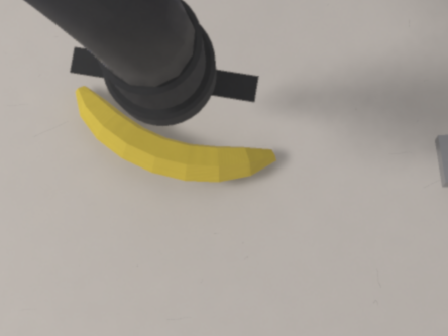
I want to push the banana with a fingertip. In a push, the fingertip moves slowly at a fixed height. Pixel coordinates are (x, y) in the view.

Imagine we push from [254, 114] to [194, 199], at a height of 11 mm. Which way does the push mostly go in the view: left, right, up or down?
down

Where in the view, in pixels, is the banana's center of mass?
[163, 146]

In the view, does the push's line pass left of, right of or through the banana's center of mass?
Right of it

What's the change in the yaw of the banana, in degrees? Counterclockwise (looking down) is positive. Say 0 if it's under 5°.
-39
